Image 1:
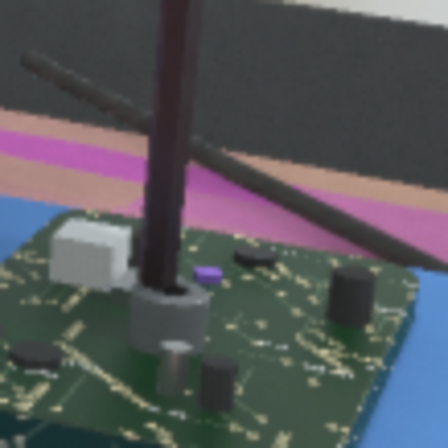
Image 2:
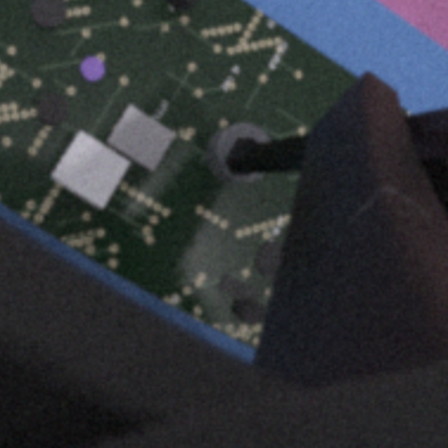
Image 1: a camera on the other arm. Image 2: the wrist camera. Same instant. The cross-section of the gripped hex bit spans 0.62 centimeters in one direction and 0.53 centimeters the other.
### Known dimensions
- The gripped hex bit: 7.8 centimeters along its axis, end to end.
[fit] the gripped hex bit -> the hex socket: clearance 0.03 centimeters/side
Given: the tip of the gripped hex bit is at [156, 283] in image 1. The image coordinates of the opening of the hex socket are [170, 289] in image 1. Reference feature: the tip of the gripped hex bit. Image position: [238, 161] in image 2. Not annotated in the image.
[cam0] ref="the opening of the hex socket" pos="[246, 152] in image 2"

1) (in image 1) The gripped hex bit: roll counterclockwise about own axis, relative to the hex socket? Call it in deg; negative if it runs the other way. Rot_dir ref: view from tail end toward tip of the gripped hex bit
-1
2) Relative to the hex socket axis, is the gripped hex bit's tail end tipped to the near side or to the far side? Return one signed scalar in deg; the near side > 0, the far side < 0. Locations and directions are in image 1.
3
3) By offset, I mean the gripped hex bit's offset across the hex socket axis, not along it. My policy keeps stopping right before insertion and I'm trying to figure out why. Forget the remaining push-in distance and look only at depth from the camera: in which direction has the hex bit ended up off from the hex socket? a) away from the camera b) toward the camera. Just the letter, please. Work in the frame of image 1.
a
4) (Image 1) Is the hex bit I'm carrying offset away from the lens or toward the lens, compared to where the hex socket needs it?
It's offset away from the lens.
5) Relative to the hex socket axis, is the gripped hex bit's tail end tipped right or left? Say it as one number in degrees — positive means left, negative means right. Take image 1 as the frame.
1
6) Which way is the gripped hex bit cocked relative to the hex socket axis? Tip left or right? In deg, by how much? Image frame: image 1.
right, 1 deg
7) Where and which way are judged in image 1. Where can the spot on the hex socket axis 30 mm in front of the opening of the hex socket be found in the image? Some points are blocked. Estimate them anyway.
[191, 92]
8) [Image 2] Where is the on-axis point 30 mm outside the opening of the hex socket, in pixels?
[307, 136]
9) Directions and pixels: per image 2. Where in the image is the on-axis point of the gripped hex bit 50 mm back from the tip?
[371, 144]
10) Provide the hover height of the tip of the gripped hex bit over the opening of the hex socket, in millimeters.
0 mm
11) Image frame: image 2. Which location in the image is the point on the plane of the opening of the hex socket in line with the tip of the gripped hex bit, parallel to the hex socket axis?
[238, 161]
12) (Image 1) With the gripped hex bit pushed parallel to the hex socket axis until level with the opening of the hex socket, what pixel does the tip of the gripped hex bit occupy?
[155, 285]
